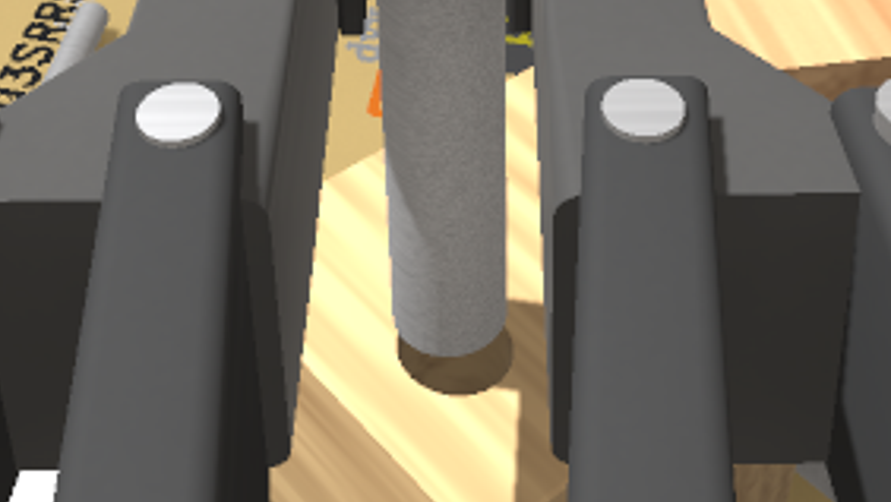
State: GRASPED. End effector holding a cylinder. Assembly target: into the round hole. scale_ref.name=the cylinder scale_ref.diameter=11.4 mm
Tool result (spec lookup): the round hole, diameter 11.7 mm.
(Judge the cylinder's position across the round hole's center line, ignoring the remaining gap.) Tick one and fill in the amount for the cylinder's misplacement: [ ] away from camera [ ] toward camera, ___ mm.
Away from camera, 1.4 mm
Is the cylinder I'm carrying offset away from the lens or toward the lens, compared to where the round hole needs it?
It's offset away from the lens.
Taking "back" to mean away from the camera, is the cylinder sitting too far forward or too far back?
too far back
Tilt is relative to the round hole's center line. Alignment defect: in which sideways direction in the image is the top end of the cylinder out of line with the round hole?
Left
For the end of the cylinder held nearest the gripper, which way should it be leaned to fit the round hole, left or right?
right
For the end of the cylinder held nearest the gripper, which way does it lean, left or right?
left
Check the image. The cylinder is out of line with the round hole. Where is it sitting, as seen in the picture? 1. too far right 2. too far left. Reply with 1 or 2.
2
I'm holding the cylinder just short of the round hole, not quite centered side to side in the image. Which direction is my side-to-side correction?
Rightward.
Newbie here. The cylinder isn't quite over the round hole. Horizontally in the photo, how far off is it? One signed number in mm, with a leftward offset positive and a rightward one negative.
+1.0 mm
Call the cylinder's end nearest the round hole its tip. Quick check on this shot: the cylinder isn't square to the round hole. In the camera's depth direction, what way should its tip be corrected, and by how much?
Toward the camera, 2.0°
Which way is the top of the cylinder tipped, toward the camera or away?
toward
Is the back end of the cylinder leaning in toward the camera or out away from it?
toward
